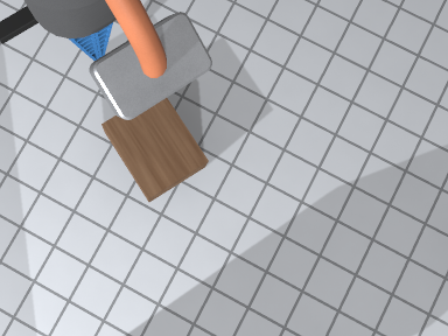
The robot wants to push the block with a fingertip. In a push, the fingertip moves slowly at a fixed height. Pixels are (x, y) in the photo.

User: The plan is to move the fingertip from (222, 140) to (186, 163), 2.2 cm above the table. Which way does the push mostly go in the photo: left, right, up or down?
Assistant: left

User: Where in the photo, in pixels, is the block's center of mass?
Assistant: (154, 146)

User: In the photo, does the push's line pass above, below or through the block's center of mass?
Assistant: Below it

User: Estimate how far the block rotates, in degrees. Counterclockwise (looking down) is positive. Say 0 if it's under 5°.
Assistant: -18
